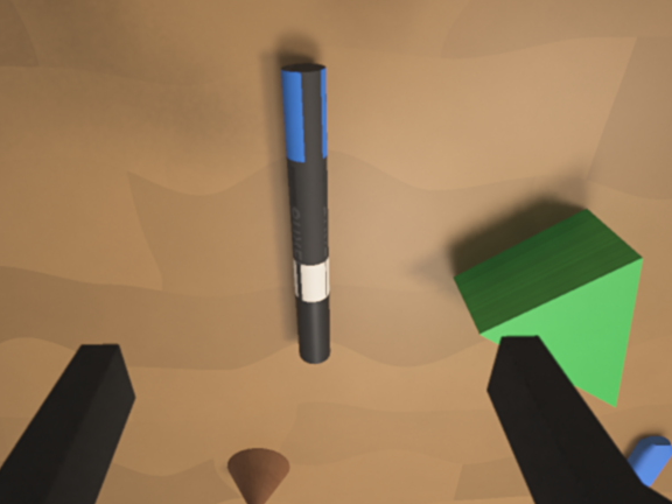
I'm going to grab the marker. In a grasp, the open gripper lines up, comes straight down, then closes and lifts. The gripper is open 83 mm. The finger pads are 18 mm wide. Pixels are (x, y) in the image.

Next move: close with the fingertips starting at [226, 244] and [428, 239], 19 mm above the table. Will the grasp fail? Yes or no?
Yes
